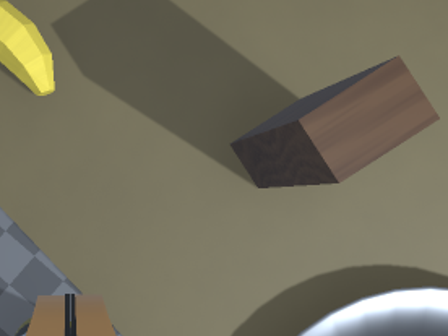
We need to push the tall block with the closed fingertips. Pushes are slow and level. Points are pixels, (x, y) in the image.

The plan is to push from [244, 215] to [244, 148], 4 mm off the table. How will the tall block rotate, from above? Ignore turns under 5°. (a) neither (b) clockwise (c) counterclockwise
b
